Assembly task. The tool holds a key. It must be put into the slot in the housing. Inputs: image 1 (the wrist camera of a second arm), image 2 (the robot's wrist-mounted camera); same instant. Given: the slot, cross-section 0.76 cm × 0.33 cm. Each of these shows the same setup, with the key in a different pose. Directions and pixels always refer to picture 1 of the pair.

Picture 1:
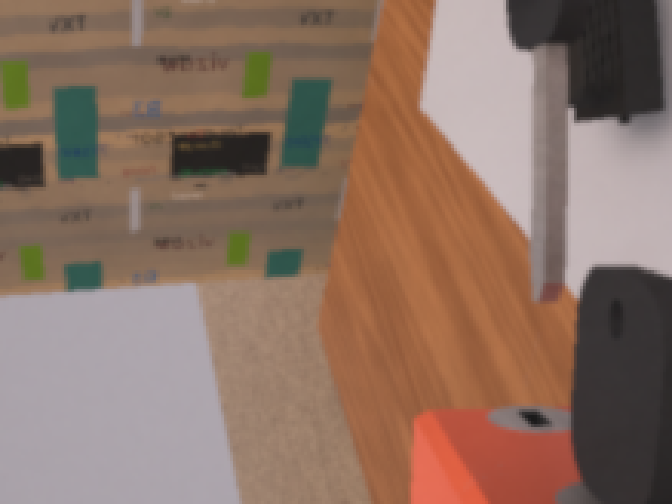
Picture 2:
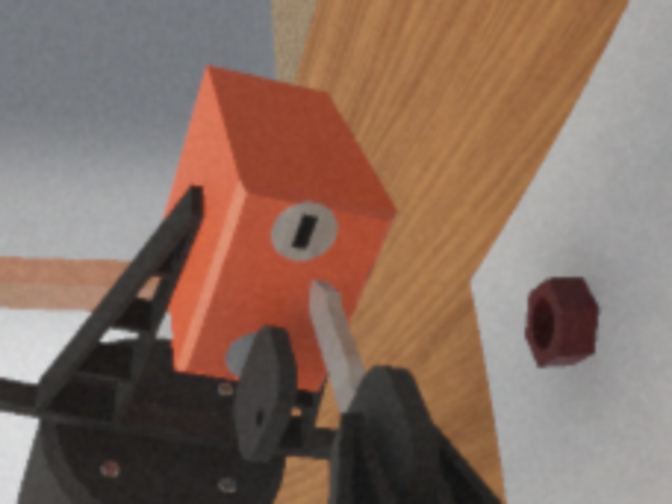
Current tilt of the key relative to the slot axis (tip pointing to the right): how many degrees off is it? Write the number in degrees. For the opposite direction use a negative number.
0
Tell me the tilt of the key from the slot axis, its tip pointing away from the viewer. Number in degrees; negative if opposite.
0
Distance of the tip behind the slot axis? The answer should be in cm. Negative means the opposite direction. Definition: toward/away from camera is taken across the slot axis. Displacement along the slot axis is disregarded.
-0.1
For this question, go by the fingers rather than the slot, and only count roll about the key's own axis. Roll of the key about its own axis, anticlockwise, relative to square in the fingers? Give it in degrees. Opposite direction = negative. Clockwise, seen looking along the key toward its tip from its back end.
-11
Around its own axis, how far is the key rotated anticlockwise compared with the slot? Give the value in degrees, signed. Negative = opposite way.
+1
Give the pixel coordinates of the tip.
(545, 301)
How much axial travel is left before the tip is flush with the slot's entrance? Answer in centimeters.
1.6 cm

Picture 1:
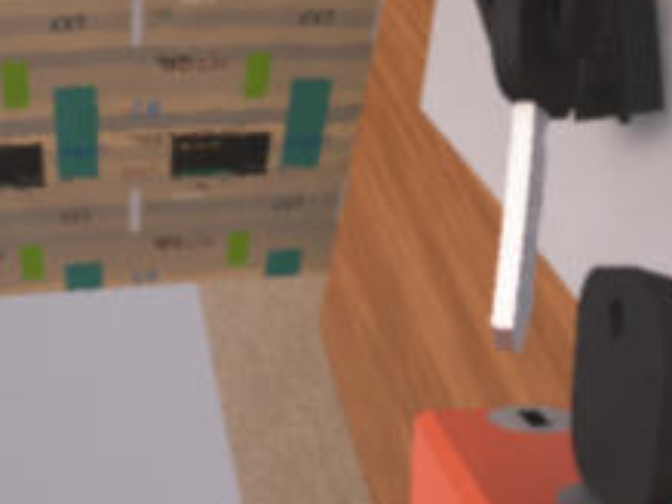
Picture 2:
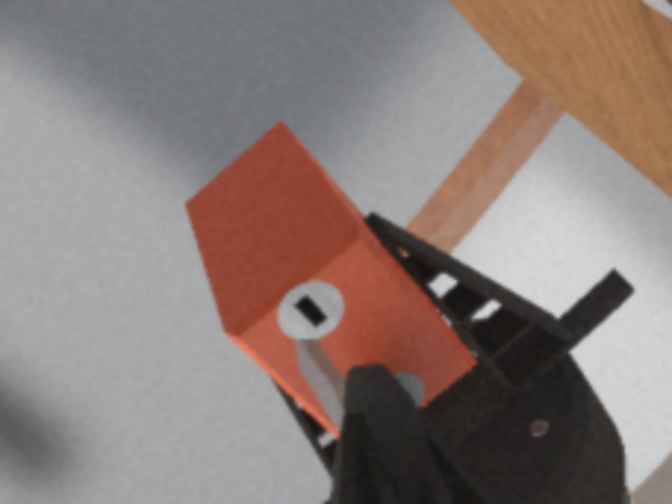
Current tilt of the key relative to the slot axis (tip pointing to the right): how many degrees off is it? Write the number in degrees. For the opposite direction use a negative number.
-5
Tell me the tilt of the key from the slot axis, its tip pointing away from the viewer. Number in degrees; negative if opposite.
-10
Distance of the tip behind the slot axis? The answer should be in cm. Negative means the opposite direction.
0.0
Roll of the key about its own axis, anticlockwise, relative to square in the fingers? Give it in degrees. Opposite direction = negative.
+5
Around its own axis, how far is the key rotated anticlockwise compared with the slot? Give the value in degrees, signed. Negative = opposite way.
-38
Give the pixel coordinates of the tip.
(508, 350)
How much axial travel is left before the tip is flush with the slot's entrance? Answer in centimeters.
0.9 cm
